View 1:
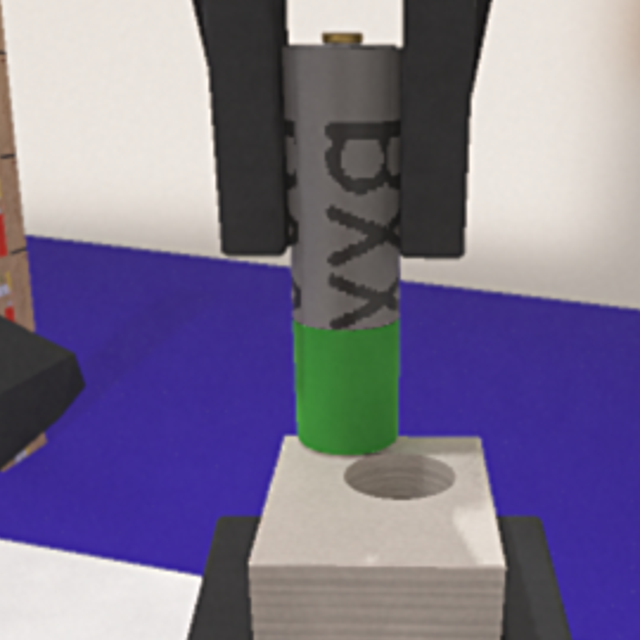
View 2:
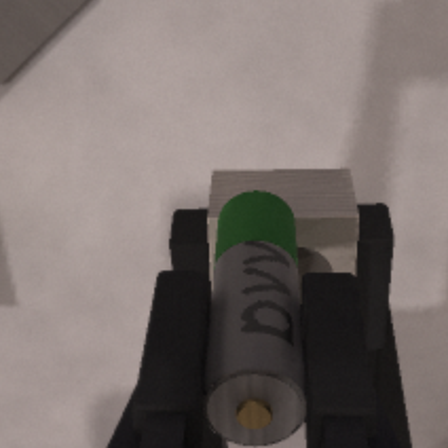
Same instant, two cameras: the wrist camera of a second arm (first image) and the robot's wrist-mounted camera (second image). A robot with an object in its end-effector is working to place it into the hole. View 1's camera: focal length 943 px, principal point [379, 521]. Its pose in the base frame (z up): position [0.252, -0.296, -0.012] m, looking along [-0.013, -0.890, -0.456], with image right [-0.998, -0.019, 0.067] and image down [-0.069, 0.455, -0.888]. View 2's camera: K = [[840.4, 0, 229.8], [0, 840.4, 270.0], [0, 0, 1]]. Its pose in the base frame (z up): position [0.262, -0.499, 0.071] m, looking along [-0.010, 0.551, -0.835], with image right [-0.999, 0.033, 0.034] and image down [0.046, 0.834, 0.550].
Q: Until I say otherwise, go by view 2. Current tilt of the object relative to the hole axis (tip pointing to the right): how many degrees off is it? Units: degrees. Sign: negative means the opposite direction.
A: 0

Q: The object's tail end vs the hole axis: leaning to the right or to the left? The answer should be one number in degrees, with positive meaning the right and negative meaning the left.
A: 0

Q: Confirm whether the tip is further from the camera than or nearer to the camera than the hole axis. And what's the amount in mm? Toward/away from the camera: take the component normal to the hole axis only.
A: Nearer, 12.7 mm

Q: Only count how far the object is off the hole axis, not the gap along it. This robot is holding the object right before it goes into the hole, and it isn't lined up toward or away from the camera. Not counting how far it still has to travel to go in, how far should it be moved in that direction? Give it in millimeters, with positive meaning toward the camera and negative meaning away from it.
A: -12.7 mm

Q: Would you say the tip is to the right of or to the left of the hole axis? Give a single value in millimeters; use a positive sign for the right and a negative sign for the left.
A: -7.1

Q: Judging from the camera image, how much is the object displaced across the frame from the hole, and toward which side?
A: 7.1 mm toward the left

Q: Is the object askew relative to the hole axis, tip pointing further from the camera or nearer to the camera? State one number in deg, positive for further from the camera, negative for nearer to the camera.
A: 0

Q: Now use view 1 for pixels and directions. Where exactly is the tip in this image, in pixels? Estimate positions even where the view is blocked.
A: [347, 437]

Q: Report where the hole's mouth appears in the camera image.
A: [399, 475]

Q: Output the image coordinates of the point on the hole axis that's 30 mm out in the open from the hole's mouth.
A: [402, 239]

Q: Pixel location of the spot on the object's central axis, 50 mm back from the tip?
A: [342, 44]

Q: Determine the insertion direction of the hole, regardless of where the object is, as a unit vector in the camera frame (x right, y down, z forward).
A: [0.00, 0.89, 0.46]

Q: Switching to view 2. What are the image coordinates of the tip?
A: [256, 223]

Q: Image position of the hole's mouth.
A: [295, 278]

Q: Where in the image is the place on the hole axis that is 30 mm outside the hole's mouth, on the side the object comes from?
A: [302, 382]

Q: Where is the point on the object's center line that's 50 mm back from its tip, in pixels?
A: [254, 410]

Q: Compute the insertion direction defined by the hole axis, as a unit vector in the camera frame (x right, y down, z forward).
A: [0.03, -0.55, 0.83]

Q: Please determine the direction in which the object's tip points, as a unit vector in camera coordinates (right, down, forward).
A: [0.03, -0.55, 0.83]

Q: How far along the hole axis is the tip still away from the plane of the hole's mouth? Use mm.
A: 0.1 mm

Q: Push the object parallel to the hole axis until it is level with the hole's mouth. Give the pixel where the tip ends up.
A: [256, 223]

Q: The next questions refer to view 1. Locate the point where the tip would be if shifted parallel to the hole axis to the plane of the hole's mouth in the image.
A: [347, 438]

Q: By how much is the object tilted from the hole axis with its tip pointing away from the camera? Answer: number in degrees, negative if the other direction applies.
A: 0

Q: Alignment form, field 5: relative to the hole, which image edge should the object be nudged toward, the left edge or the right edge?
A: Right edge
